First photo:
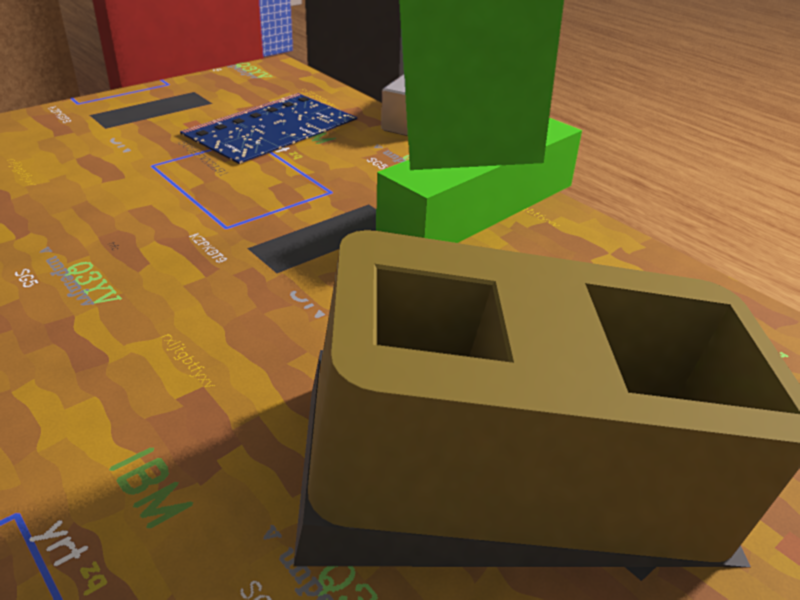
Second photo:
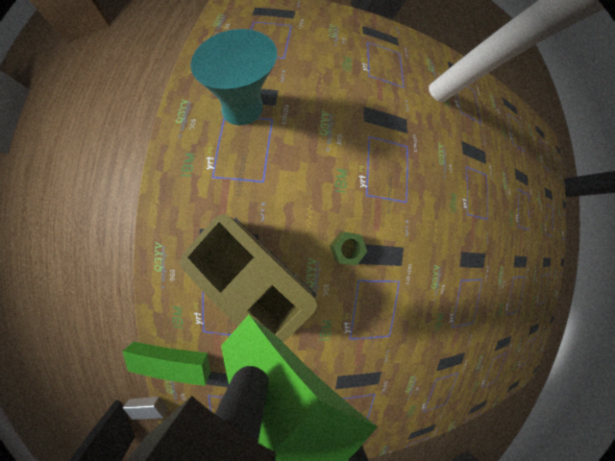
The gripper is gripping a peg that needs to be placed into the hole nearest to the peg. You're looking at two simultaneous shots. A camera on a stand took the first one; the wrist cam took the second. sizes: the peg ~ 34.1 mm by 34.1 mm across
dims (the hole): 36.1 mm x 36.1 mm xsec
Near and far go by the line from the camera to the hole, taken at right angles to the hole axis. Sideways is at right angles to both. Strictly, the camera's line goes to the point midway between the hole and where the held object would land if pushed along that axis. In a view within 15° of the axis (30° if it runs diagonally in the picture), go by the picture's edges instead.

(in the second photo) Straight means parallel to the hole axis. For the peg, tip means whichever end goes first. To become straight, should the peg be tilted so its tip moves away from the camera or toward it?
It should be tilted so its tip moves toward the camera.
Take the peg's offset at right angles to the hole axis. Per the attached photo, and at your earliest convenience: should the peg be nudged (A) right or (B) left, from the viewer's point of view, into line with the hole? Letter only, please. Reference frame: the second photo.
A
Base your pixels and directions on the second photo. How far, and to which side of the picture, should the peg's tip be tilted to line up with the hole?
18° to the right
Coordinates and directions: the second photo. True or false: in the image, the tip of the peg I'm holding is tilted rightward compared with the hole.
False
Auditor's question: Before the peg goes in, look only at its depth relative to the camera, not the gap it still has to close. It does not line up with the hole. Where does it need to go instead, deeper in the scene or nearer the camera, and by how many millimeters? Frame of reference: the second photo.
Nearer the camera, 19.9 mm
